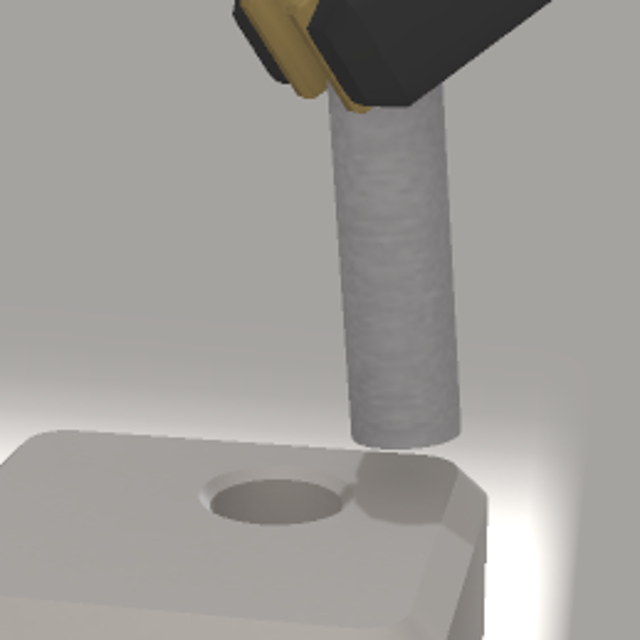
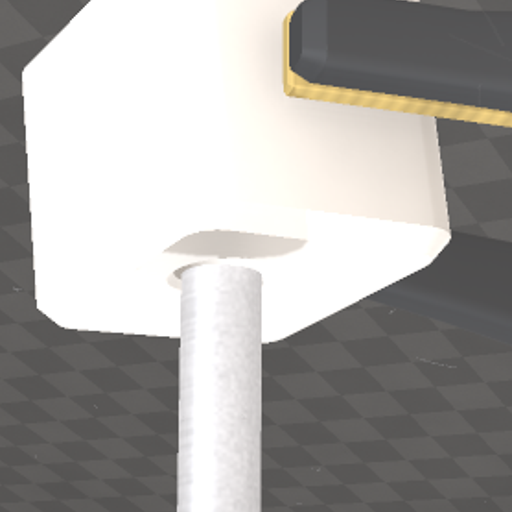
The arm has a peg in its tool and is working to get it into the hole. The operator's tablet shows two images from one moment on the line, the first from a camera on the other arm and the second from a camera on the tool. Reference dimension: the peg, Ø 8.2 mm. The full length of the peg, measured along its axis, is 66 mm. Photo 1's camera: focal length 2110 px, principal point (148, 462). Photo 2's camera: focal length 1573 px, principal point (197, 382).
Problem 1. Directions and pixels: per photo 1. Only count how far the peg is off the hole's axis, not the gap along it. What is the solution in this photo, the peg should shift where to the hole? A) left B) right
A
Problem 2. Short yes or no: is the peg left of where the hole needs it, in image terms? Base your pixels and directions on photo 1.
No
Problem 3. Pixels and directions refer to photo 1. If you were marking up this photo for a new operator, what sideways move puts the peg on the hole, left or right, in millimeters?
Left, 9.7 mm
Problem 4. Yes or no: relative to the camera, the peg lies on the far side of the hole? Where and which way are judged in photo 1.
Yes
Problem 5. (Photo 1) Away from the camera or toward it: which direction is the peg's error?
Away from the camera.
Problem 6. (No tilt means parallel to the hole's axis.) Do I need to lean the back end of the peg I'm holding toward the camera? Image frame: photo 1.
Yes.
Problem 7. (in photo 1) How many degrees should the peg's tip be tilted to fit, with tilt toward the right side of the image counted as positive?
-4°
